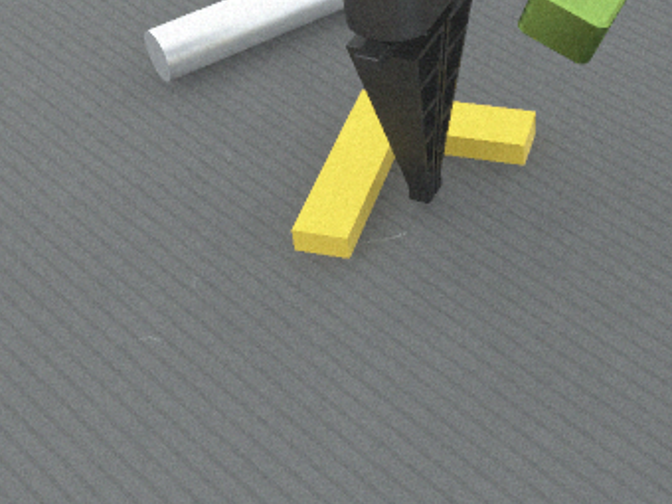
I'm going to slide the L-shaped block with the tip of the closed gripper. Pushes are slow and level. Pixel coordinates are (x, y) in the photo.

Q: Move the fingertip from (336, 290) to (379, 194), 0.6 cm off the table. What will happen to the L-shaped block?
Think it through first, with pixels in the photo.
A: In the photo, it goes mostly up.
The center of mass is at (398, 154).
The push's line passes through the center of mass.
Pushing up, through the center of mass, slides it with almost no turn.
Answer: It slides along with almost no turn.
